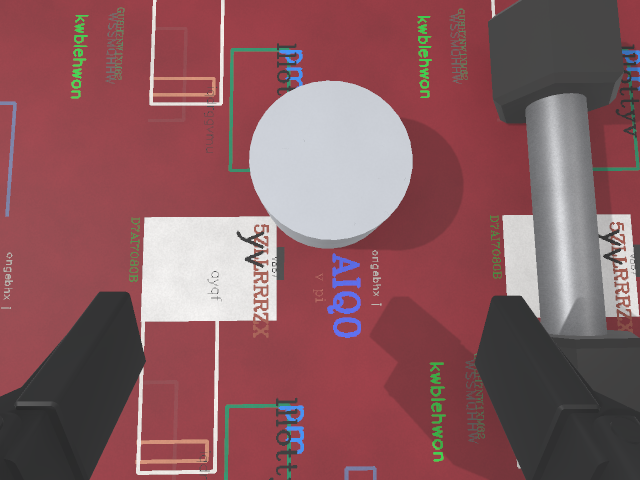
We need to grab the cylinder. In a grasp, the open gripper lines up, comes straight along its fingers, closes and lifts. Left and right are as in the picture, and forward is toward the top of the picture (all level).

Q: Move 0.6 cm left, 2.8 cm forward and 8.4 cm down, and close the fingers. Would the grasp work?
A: No

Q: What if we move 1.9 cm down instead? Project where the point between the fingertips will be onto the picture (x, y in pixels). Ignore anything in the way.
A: (312, 323)

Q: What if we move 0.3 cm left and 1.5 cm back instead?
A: (298, 390)

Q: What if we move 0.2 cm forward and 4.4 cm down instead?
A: (311, 311)
